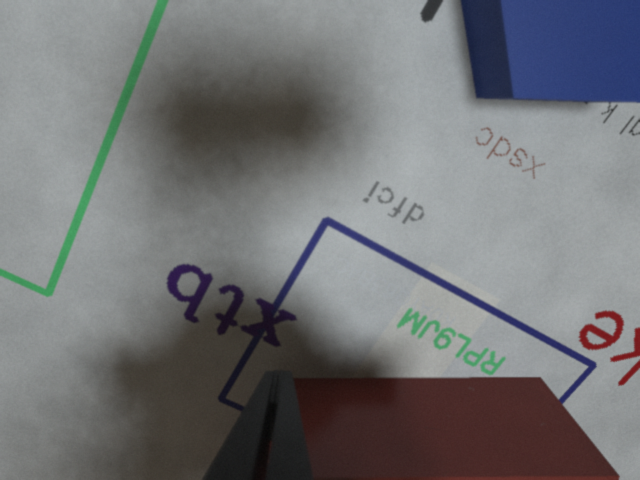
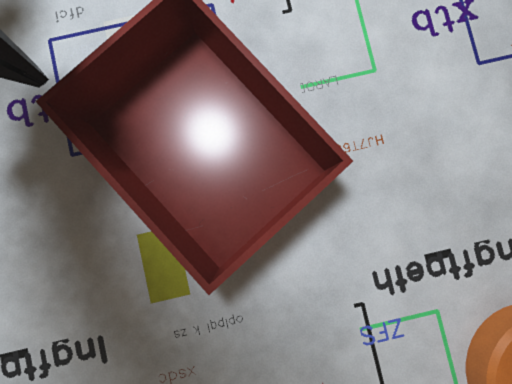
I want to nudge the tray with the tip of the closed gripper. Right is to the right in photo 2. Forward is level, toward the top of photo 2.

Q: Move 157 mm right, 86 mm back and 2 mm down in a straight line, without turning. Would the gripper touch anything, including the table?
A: Yes
